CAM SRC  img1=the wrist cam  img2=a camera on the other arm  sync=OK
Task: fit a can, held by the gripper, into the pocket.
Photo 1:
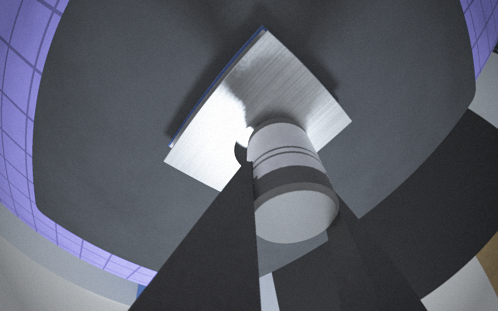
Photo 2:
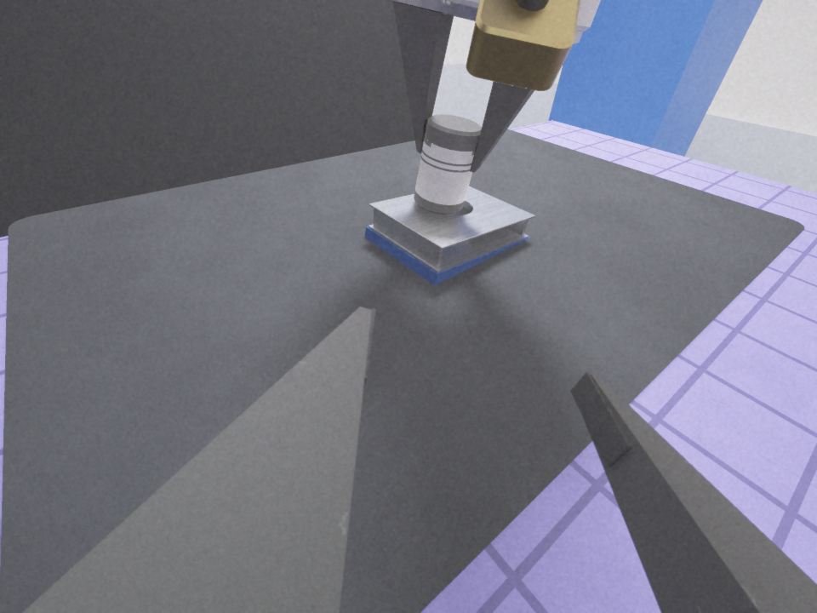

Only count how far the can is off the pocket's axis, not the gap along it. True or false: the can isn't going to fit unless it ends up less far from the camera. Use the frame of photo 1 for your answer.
False

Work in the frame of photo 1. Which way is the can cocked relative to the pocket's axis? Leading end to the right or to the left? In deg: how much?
Right, 3°

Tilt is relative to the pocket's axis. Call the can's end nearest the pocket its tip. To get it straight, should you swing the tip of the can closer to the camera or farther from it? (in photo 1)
closer
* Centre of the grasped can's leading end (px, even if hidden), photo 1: (278, 144)
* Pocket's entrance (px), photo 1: (265, 150)
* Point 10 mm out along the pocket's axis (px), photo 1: (267, 159)
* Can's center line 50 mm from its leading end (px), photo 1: (291, 205)
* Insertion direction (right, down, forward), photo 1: [-0.07, -0.61, 0.79]
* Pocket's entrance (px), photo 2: (447, 204)
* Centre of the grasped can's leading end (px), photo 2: (437, 203)
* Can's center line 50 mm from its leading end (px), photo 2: (453, 136)
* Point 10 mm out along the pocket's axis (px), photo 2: (449, 192)
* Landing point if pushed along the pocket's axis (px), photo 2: (437, 205)
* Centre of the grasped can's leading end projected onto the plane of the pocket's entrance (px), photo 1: (277, 143)
